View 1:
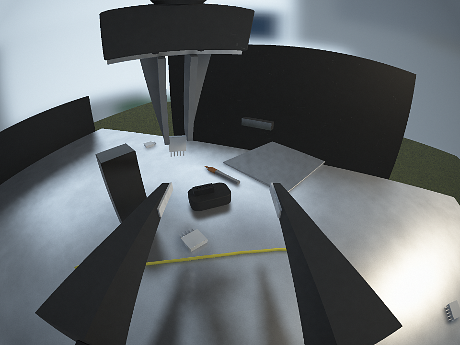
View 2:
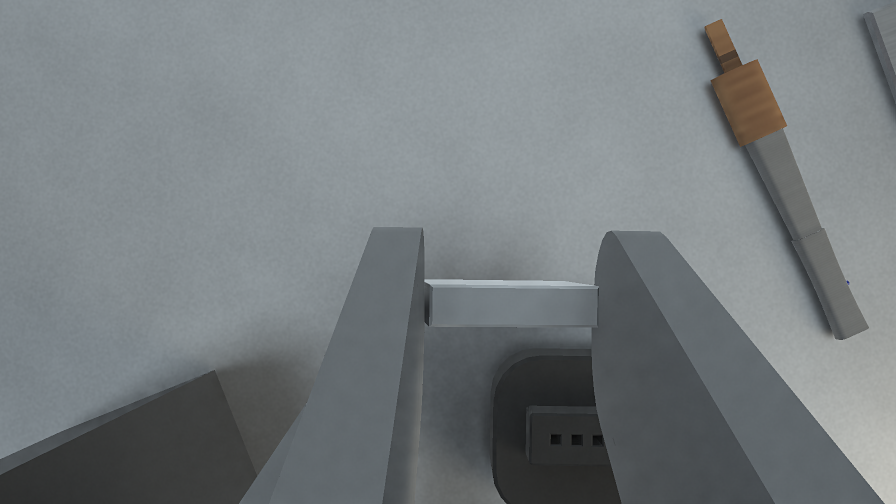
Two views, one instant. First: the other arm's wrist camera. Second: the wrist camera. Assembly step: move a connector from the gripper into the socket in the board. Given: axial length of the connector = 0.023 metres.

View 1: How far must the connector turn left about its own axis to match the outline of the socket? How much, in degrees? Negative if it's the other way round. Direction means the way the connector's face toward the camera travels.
0

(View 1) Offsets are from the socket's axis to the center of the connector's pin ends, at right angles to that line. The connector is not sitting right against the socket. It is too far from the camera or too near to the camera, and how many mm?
Too far from the camera, by 22 mm.

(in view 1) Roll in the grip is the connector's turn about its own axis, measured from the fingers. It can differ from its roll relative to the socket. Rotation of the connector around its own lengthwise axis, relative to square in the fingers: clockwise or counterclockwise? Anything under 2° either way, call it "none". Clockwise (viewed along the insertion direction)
none

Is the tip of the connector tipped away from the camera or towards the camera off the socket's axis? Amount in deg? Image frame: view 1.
Towards, 1°

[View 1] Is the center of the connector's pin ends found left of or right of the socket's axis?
Left

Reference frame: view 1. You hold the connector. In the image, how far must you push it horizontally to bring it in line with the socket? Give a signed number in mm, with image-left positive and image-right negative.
-24 mm
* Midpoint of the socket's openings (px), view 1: (203, 186)
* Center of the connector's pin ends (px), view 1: (177, 156)
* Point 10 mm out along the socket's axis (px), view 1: (202, 179)
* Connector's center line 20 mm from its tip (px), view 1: (177, 138)
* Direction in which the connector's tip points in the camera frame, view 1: [-0.11, 0.88, 0.47]
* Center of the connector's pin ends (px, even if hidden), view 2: (483, 295)
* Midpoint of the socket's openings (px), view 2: (597, 440)
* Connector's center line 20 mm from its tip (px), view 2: (511, 304)
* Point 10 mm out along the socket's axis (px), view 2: (608, 454)
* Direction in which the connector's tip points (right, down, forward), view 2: [-0.12, 0.00, 0.99]
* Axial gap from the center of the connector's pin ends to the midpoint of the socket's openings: 2.9 cm
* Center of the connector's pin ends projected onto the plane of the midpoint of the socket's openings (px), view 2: (477, 286)
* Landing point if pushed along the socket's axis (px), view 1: (180, 178)
